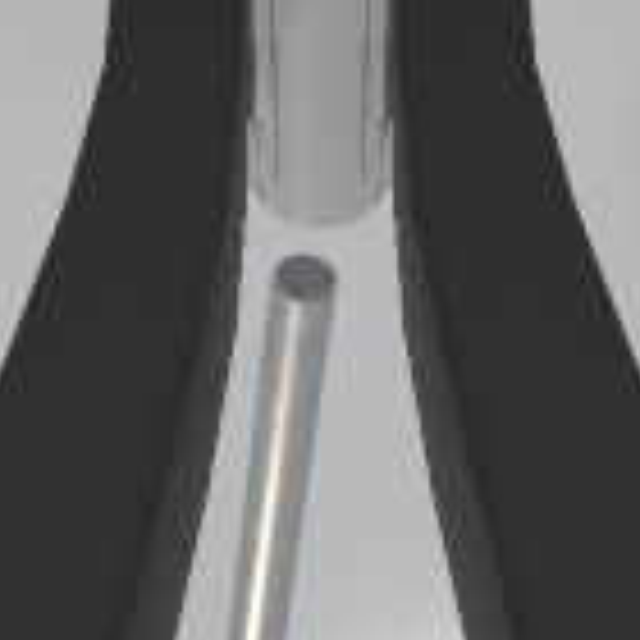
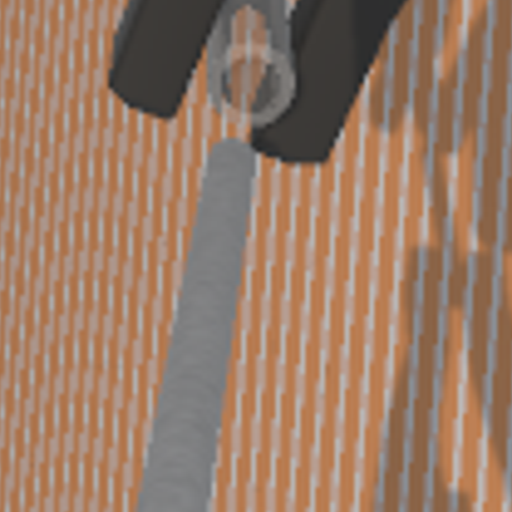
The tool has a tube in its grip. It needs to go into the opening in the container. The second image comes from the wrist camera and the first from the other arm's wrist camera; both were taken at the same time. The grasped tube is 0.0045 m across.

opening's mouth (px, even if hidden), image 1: (320, 177)
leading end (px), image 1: (304, 277)
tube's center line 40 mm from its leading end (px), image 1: (258, 626)
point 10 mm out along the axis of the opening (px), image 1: (320, 277)
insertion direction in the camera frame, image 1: [0.00, -0.75, -0.66]
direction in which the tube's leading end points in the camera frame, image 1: [0.09, -0.79, -0.60]
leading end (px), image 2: (231, 162)
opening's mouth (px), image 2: (250, 85)
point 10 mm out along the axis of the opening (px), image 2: (252, 124)
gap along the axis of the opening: 14 mm
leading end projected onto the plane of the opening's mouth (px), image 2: (229, 107)
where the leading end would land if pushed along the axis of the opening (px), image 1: (303, 144)
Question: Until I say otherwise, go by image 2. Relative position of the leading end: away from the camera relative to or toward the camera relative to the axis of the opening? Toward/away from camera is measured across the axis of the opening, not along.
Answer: away
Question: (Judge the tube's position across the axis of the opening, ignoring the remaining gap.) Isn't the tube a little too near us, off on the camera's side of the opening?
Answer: No
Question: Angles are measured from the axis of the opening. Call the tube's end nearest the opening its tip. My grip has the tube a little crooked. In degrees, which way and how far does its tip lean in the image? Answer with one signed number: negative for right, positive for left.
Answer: -3°
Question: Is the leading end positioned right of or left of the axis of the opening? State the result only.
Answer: left
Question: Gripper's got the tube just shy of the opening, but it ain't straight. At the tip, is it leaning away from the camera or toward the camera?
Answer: Away
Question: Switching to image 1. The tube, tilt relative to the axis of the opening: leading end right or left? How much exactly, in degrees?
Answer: right, 5 deg
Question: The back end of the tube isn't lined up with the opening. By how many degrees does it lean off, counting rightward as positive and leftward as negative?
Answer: -5°
